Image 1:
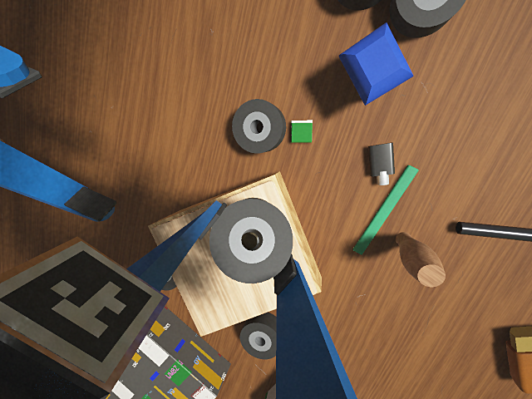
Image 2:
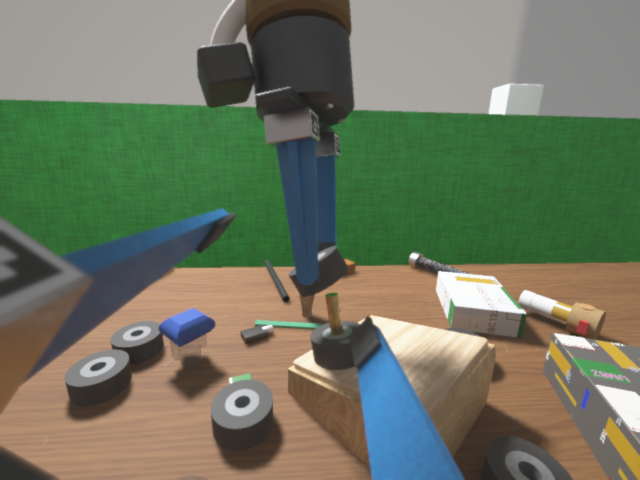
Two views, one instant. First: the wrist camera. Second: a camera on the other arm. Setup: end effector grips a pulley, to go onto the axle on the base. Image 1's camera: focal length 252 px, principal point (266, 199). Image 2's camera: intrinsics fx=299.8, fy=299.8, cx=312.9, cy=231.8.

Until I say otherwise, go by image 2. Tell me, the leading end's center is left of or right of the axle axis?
Left
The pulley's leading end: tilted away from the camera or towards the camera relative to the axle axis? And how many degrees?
0.1° towards
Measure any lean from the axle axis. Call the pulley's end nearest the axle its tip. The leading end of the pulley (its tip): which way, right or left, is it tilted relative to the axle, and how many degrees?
Right, 21.7°
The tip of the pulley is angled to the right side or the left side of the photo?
It is angled to the right side.
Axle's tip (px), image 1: (249, 241)
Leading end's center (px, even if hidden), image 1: (249, 241)
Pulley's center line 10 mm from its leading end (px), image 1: (250, 240)
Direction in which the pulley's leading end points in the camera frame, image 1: [-0.13, 0.21, 0.97]
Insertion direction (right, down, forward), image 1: [0.01, -0.14, 0.99]
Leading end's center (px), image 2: (325, 281)
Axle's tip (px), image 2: (331, 294)
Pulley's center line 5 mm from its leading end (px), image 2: (321, 275)
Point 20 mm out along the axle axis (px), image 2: (327, 268)
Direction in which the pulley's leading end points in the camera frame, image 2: [0.51, 0.86, 0.07]
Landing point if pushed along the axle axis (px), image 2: (327, 295)
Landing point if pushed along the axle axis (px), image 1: (250, 236)
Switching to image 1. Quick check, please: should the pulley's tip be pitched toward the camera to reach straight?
Yes
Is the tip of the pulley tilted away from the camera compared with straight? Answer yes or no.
yes
